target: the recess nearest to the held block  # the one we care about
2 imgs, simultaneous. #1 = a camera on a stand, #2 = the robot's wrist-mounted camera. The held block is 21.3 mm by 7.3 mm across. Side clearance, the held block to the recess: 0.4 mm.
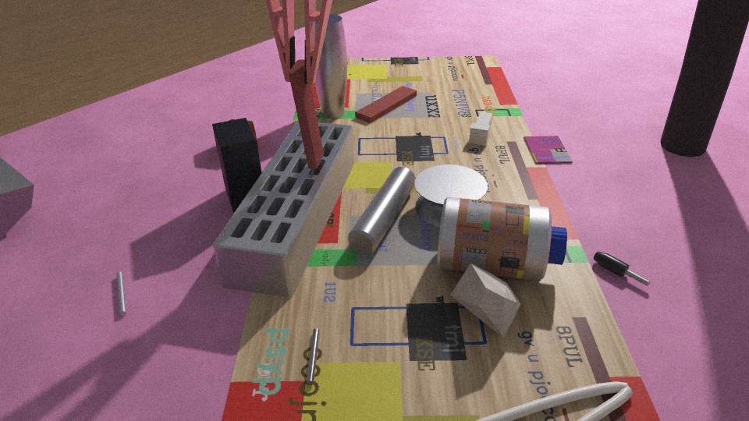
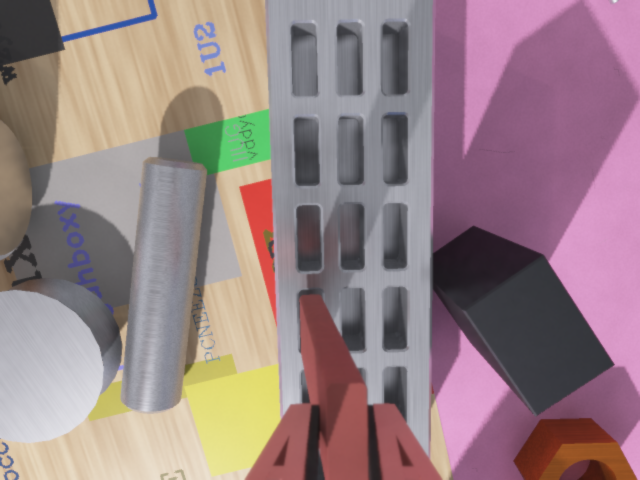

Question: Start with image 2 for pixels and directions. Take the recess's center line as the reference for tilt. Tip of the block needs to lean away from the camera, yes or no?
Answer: No
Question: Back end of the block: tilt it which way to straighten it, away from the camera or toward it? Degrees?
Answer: Away from the camera, 4°
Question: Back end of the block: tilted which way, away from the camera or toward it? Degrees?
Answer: Toward the camera, 4°
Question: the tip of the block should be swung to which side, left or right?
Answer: right
